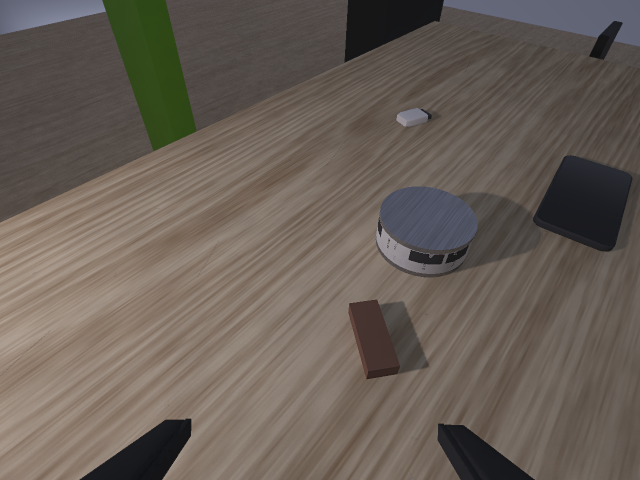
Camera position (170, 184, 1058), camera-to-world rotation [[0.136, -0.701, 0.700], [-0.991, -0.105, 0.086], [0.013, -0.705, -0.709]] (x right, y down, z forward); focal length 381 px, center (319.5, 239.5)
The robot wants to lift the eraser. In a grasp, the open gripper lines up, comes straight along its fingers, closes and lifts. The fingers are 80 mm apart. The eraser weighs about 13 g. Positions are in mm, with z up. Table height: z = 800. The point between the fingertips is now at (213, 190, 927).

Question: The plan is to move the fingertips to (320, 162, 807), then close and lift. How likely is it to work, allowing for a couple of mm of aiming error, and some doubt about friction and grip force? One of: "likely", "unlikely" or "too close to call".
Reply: likely

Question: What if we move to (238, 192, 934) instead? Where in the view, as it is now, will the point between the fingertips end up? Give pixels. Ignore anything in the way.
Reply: (319, 350)

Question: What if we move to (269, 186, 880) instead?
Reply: (338, 348)

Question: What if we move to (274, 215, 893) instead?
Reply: (284, 319)

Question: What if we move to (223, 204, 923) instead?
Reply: (280, 400)
